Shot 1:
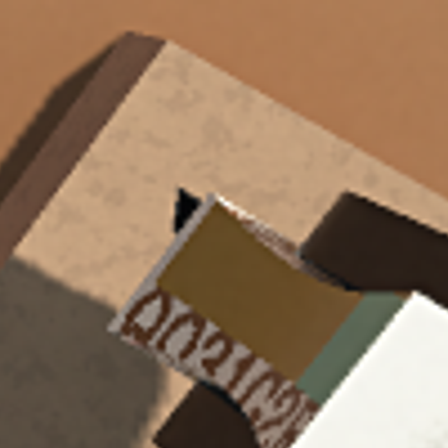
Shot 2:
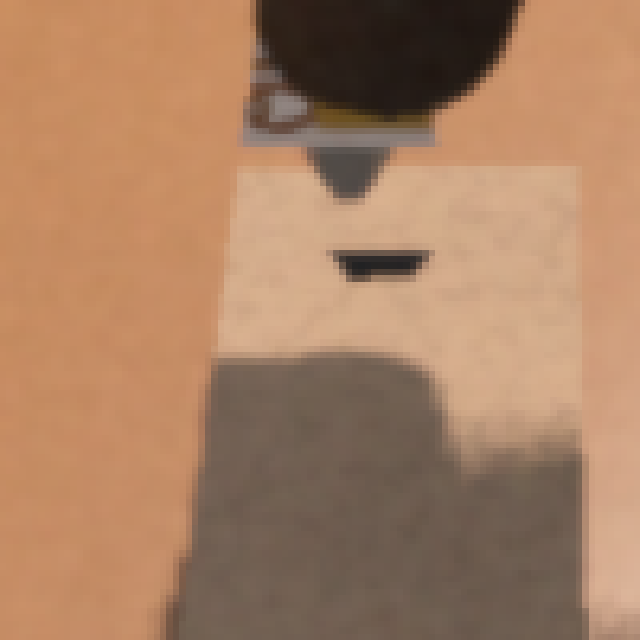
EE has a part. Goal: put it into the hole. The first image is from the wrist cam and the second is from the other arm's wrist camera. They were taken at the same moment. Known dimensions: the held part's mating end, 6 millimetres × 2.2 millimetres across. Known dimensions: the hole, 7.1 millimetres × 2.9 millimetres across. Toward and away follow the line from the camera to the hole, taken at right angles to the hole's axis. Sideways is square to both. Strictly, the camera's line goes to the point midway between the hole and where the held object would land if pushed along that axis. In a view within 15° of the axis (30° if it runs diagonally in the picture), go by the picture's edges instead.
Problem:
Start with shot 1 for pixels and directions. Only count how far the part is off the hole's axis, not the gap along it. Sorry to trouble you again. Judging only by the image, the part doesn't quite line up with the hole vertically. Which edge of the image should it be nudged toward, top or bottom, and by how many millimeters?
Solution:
Top, 4 mm

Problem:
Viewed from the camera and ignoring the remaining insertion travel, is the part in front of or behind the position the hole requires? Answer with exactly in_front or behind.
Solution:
in_front
